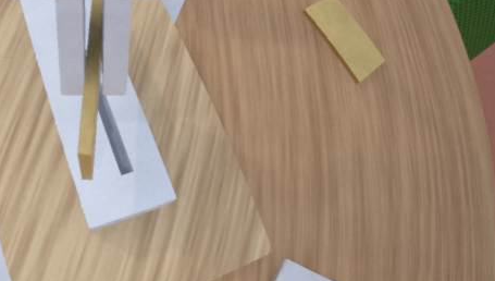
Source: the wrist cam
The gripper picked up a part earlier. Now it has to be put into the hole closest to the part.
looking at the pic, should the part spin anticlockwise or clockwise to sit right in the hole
anticlockwise
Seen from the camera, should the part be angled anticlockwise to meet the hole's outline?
Yes
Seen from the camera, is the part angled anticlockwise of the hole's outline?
No
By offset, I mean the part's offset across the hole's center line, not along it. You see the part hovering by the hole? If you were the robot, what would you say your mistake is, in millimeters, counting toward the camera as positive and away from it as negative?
+5.8 mm
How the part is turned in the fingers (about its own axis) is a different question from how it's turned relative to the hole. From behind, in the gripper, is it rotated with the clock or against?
with
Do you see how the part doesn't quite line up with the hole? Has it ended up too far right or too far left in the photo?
It's ended up too far left.
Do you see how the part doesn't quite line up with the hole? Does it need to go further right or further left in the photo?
It needs to go further right.
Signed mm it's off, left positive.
4.4 mm
